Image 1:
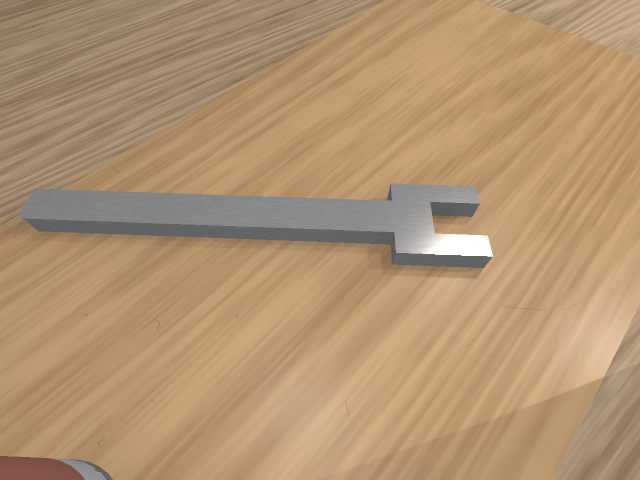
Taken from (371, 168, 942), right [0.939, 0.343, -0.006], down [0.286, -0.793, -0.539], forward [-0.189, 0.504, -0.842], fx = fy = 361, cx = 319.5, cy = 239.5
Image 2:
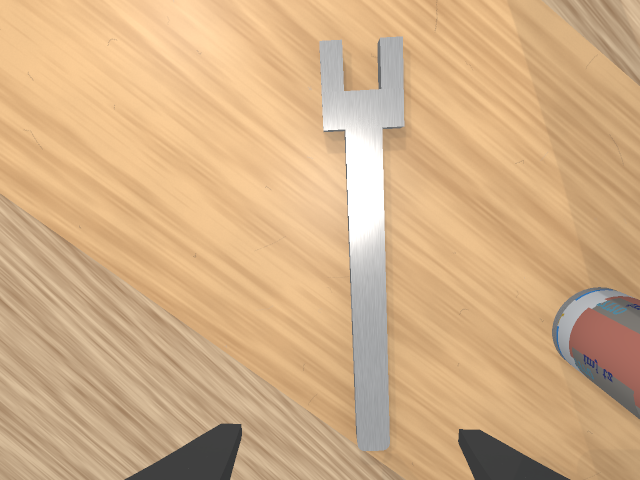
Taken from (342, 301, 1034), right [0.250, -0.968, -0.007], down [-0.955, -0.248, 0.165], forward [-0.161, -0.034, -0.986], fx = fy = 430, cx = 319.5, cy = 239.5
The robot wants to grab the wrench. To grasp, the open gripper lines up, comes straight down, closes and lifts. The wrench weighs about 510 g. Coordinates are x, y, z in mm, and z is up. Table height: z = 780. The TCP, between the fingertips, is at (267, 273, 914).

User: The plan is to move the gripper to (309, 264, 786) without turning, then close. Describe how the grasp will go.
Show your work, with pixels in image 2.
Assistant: Open fingertips: (313, 237) and (426, 240)
Their height above the table: 6 mm
Way in: clear.
The fingers overlap it by 6 mm from their tips.
Width at the pads: 20 mm
Once gripped, the pads press on it head-on.
Weight: about 510 g
Center of mass: (366, 240), 1 mm horizontally from the middle of where it's gripped
The pads can hold that.
Answer: It's held firmly, and lifts cleanly.

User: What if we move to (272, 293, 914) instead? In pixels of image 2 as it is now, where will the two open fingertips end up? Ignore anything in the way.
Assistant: (179, 399) and (398, 404)

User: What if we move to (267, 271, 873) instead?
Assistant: (265, 369) and (431, 373)
